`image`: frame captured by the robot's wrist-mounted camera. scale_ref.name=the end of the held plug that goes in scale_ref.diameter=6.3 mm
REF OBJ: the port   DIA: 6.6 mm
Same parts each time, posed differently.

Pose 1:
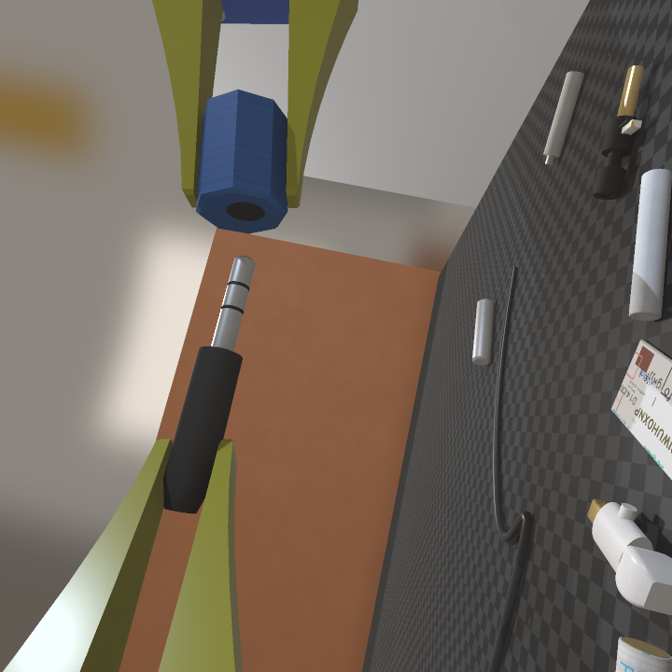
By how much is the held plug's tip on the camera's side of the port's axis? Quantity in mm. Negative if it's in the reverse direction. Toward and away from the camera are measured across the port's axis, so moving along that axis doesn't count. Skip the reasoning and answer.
-4.0
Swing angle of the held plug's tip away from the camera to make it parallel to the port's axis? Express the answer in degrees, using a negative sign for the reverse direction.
-4
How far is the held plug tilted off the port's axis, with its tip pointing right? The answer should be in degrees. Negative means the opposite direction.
10
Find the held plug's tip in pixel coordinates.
[245, 259]
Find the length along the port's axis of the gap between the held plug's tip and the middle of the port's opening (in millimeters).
13.3

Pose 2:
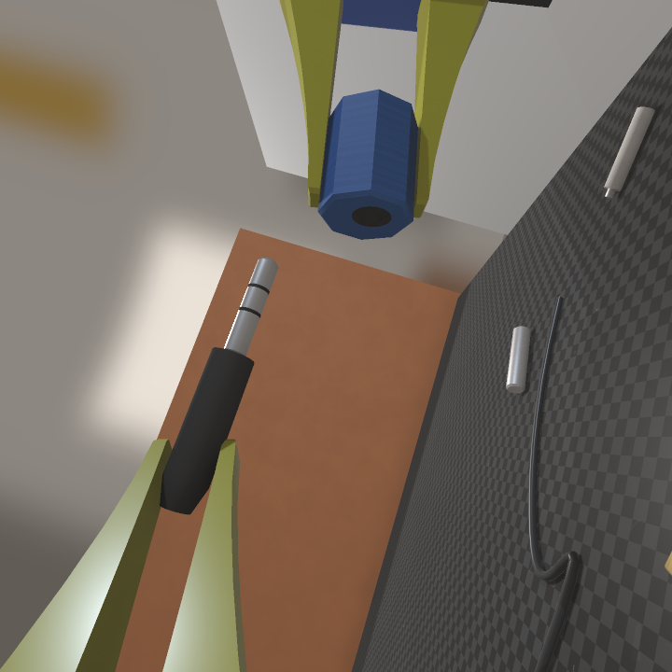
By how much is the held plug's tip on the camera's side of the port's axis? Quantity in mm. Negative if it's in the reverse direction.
-10.6
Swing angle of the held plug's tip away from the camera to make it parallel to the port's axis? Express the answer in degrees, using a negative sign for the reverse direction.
-2
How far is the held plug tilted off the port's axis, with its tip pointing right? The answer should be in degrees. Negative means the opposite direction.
12
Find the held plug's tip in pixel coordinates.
[269, 261]
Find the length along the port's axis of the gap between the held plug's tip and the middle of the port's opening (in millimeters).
12.5

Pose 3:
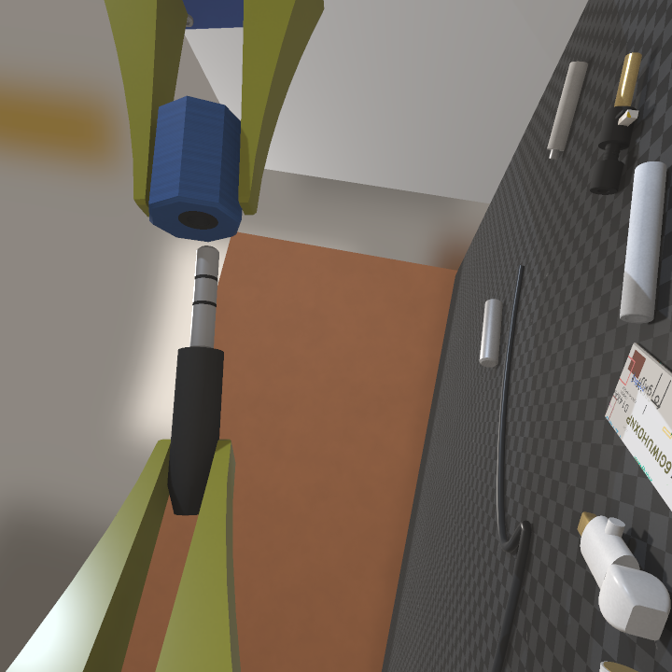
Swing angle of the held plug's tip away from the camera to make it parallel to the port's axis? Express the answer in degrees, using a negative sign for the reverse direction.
0
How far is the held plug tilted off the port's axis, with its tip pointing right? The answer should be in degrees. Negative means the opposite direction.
0
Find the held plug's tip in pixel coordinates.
[208, 248]
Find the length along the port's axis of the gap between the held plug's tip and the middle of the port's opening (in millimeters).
8.9

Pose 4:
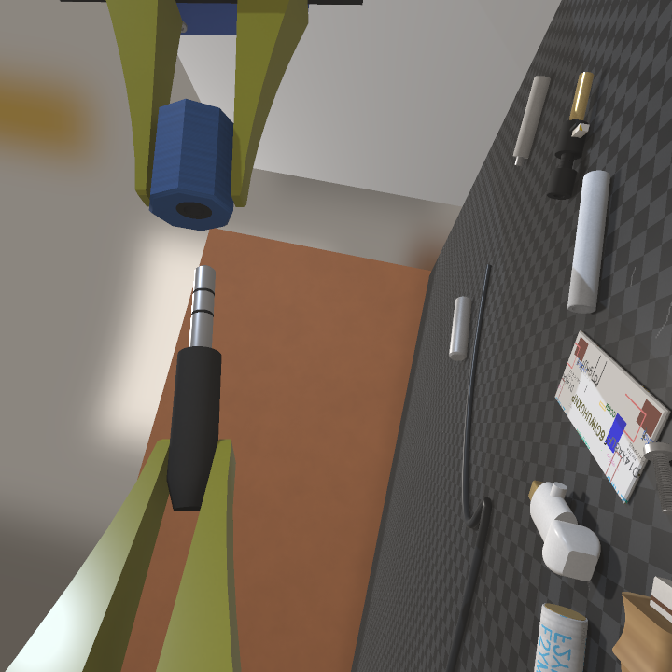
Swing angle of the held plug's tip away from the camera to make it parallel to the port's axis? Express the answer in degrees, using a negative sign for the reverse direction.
-15
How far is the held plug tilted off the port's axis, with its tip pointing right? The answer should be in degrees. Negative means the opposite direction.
0
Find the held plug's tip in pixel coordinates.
[205, 269]
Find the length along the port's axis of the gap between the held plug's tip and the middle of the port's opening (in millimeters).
20.2

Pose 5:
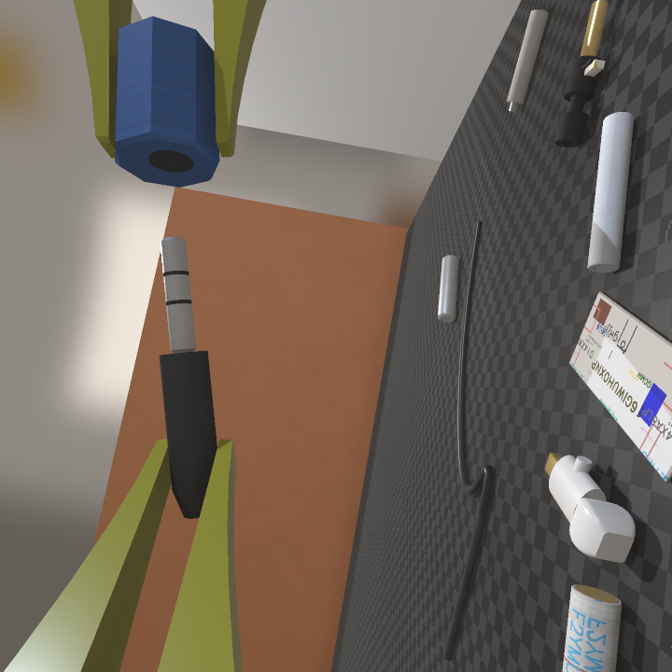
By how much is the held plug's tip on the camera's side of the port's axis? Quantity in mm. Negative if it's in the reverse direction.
-1.7
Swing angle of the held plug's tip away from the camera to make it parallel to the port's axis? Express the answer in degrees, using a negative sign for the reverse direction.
5
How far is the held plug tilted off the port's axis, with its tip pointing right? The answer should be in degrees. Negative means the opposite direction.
-6
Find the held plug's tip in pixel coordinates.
[172, 238]
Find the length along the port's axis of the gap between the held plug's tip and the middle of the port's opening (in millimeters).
20.7

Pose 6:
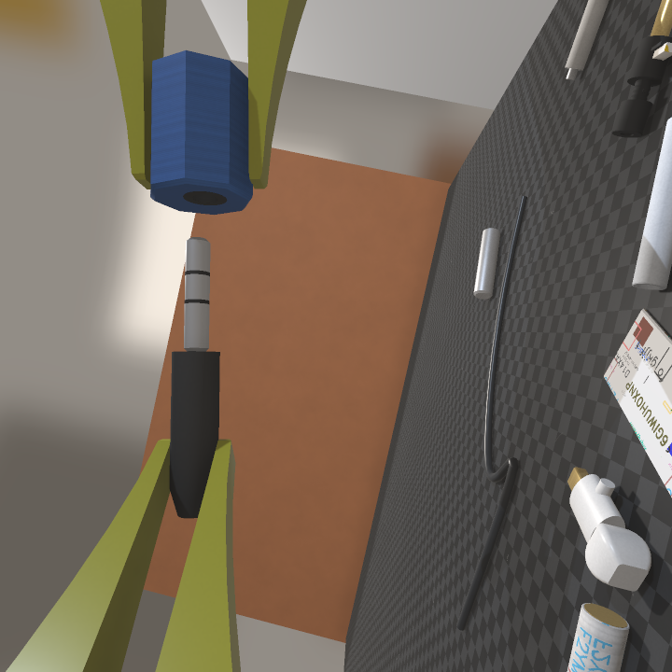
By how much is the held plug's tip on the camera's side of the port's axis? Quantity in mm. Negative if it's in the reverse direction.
-1.4
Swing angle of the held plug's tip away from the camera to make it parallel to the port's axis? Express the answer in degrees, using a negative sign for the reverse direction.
-2
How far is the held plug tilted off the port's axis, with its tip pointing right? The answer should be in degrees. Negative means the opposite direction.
0
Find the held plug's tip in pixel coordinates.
[198, 239]
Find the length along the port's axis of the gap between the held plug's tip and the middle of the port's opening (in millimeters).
10.7

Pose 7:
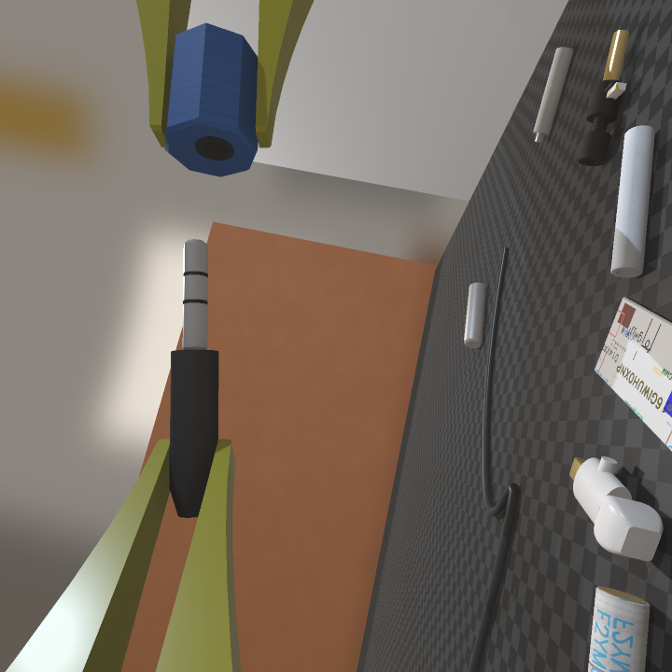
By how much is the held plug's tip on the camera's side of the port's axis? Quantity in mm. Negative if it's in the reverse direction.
1.3
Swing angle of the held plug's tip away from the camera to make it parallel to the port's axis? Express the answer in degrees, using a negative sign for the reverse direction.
6
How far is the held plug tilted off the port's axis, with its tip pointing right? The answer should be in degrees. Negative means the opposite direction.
-4
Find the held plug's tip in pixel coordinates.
[195, 241]
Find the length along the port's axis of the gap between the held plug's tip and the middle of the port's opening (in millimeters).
30.5

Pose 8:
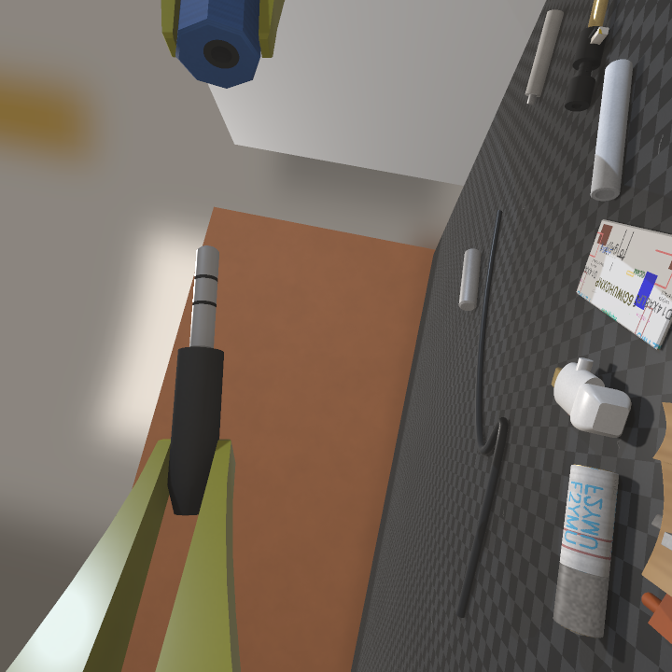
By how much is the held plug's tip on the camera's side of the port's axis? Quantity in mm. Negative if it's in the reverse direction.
0.0
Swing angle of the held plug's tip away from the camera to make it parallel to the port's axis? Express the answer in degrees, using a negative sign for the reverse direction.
0
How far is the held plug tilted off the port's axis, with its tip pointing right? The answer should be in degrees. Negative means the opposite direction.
0
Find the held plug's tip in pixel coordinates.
[208, 248]
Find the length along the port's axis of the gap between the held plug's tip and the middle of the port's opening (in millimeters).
67.0
